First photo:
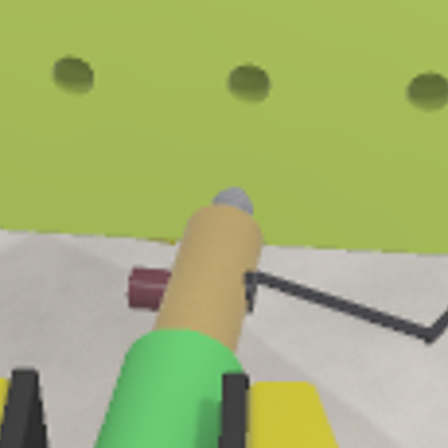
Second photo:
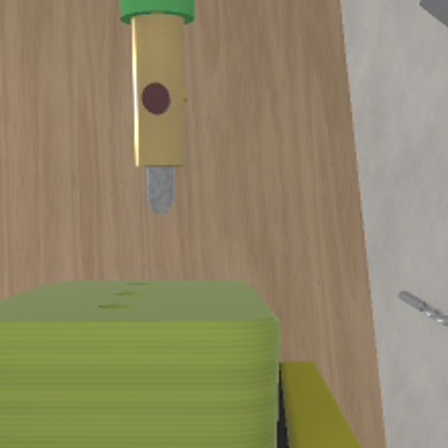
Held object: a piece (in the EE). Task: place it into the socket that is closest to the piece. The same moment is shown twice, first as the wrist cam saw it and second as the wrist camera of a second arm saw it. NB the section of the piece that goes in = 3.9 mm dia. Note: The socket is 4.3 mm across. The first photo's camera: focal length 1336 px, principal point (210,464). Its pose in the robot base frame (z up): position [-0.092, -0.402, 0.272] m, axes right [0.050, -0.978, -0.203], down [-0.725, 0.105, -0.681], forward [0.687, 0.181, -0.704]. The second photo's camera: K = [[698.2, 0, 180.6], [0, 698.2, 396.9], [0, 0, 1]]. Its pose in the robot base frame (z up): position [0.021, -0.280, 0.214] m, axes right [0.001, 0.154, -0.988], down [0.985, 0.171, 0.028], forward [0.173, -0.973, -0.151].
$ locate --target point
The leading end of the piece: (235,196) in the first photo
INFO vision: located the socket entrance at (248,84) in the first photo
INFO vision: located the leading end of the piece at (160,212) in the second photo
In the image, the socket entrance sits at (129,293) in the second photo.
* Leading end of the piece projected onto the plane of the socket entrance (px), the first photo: (247,127)
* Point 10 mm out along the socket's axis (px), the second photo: (127,225)
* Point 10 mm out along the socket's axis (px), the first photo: (238,141)
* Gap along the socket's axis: 11.8 mm
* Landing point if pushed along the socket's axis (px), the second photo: (161,293)
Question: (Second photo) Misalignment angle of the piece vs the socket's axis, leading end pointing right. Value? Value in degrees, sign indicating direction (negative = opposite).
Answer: 0
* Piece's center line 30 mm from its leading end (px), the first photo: (172,416)
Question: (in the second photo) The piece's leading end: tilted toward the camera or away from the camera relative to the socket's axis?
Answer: Away
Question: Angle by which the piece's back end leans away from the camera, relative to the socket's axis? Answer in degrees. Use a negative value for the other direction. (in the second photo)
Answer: -4
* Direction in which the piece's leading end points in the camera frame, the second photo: [0.01, 0.95, 0.30]
